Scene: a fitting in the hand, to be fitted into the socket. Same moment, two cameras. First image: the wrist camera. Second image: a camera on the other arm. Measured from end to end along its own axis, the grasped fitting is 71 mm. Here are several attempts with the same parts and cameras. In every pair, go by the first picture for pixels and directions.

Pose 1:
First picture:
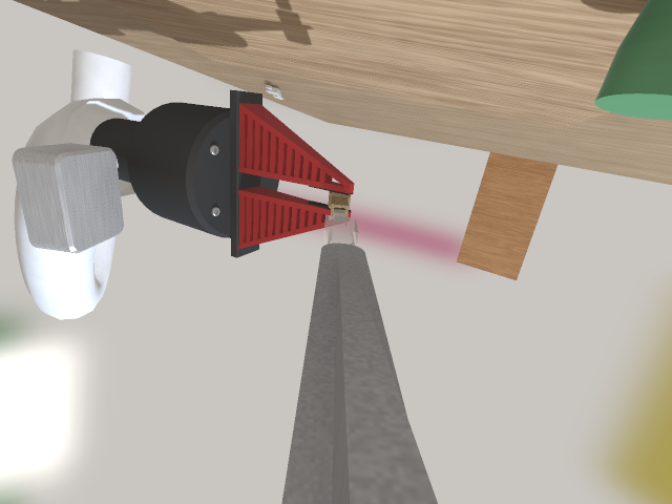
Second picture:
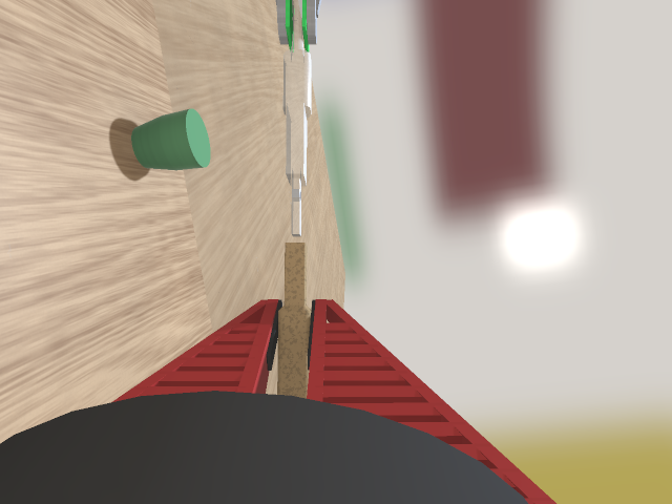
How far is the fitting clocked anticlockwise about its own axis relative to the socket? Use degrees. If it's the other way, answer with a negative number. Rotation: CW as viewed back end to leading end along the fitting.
0
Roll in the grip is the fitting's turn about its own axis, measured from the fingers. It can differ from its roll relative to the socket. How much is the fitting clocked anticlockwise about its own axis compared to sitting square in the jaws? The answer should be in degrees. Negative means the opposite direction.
0
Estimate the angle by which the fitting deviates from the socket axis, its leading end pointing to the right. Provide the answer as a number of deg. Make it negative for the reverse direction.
0
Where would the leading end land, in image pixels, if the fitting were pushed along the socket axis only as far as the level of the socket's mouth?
[339, 210]
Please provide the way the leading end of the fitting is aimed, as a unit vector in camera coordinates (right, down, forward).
[0.00, -0.36, 0.93]
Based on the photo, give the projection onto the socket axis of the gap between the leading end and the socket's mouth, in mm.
2.5 mm

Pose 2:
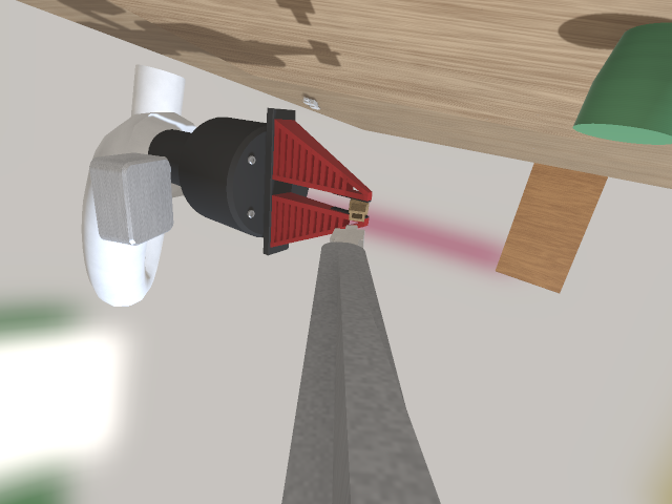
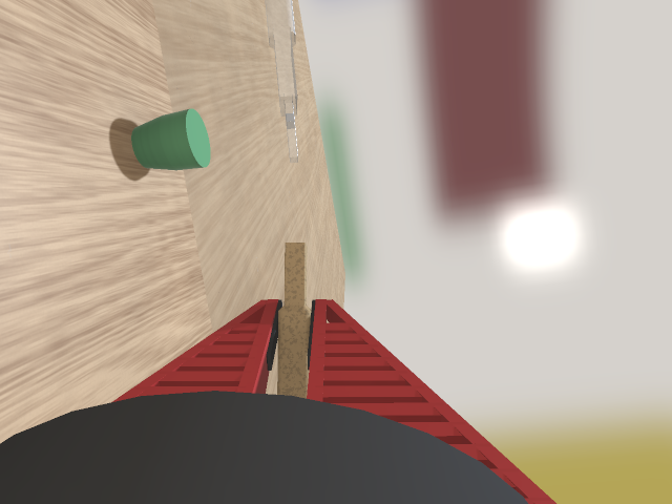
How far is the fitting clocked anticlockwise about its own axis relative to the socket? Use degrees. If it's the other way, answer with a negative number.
5
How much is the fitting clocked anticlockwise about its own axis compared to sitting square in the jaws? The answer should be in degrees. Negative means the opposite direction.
5
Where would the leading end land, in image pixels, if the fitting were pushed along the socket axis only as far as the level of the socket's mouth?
[354, 214]
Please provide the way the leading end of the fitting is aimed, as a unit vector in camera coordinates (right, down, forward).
[0.10, -0.25, 0.96]
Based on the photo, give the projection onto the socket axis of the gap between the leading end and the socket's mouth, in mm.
23.3 mm

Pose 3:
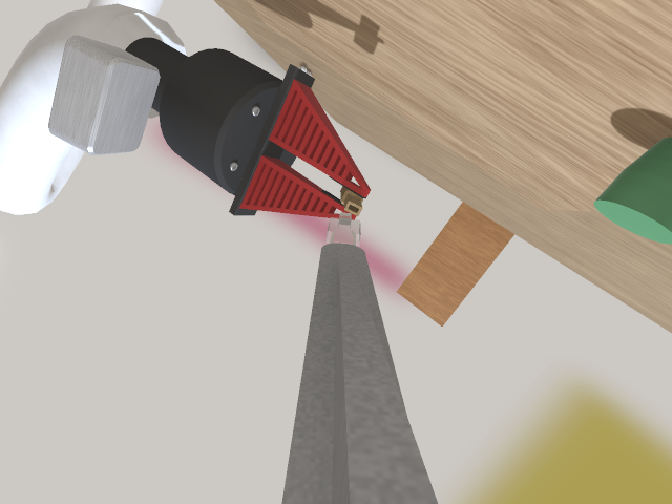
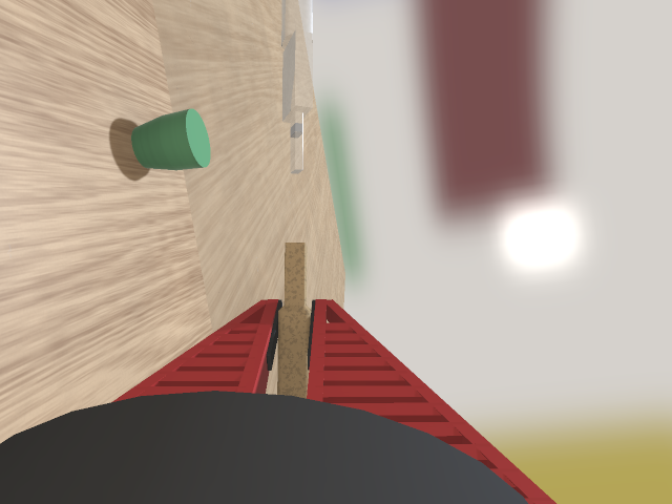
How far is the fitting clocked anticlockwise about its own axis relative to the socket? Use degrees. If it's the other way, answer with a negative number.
21
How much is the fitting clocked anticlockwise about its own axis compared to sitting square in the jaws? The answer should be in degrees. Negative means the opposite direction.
0
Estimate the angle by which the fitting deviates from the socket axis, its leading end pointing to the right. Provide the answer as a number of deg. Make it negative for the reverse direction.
3
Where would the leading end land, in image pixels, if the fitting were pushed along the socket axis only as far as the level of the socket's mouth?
[344, 205]
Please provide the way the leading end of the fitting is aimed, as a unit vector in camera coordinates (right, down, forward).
[0.05, -0.34, 0.94]
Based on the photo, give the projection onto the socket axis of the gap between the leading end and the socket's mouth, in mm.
18.8 mm
